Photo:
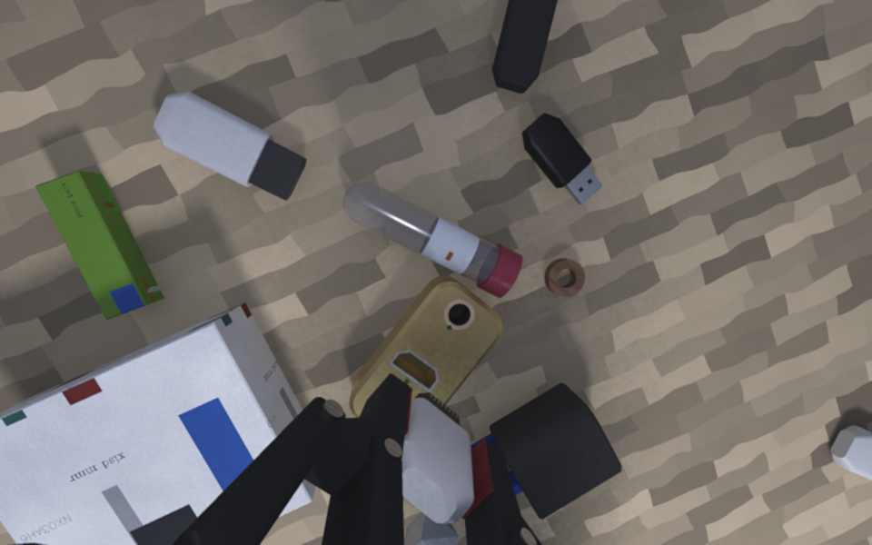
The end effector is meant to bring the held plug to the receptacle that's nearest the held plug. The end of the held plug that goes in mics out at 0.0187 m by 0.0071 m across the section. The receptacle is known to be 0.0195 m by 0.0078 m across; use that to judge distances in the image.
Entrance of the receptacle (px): [416, 368]
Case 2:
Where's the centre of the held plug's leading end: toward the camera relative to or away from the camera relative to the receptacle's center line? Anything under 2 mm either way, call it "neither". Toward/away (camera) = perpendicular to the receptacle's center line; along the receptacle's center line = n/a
Away
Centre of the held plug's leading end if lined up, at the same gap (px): [422, 397]
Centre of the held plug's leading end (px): [438, 411]
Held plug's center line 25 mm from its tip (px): [433, 441]
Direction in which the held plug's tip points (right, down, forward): [0.05, -0.02, 1.00]
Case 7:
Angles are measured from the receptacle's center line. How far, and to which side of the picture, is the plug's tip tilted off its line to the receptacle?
8.2° to the right
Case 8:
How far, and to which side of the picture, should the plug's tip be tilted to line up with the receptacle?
8.2° to the left
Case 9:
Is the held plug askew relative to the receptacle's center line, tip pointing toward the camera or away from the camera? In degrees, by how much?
8.6° away
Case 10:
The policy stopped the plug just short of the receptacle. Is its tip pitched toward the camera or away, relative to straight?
Its tip is pitched away from the camera.
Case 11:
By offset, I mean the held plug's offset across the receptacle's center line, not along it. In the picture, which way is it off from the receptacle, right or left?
right
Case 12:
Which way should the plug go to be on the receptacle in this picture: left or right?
left
